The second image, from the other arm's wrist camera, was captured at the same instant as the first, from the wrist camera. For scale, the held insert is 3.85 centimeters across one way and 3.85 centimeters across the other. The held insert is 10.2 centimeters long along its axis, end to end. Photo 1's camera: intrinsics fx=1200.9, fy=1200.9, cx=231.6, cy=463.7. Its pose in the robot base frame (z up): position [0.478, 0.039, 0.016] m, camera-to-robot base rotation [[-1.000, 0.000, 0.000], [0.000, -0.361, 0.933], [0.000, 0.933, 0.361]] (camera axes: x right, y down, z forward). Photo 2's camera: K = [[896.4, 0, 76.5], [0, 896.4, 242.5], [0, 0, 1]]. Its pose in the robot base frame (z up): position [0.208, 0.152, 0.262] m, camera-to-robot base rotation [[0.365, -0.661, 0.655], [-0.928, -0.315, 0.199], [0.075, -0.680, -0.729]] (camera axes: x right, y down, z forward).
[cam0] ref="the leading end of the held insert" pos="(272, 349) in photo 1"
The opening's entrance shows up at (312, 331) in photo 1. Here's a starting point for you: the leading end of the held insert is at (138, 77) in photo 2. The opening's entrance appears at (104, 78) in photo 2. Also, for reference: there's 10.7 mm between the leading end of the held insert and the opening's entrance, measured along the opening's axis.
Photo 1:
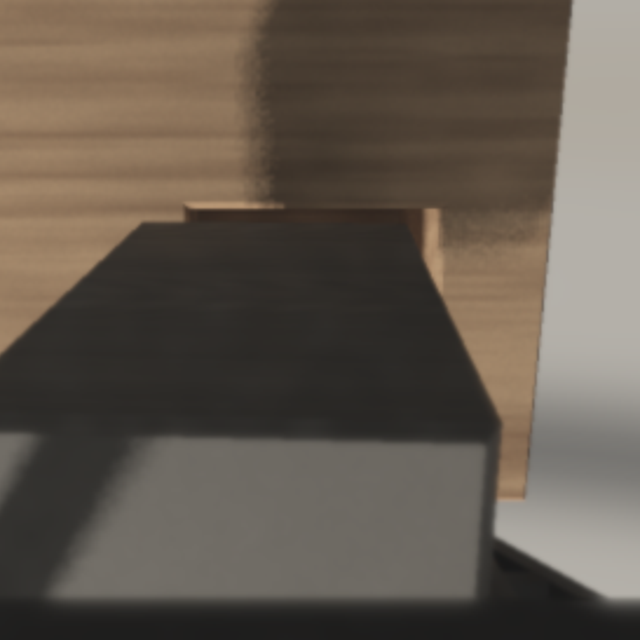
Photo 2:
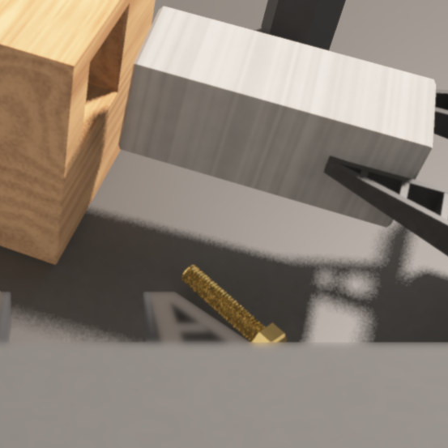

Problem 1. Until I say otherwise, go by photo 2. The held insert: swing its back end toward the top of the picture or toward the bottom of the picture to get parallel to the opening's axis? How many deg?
0.7° down
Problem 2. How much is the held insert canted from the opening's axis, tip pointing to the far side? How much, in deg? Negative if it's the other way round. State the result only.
-4.7
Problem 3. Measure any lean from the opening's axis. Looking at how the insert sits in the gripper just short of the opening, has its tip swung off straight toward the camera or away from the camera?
Its tip has swung 4.7° toward the camera.
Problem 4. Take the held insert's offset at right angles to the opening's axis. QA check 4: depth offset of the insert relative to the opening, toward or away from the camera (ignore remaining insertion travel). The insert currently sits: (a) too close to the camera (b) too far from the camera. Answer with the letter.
b
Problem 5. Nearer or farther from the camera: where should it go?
nearer
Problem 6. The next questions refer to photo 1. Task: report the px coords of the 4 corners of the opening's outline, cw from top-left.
(190, 209), (441, 209), (426, 445), (193, 445)
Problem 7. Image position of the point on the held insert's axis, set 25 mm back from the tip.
(264, 393)
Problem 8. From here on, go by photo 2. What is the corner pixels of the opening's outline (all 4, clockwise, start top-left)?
(128, 6), (117, 92), (81, 150), (90, 62)
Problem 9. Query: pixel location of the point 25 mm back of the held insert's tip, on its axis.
(204, 95)
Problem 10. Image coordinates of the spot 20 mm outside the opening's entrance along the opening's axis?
(156, 94)
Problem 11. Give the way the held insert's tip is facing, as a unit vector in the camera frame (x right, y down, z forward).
[-0.95, -0.29, 0.12]
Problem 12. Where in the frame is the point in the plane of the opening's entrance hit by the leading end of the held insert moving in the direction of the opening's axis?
(111, 69)
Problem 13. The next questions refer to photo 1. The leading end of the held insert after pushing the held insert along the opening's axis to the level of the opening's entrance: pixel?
(270, 331)
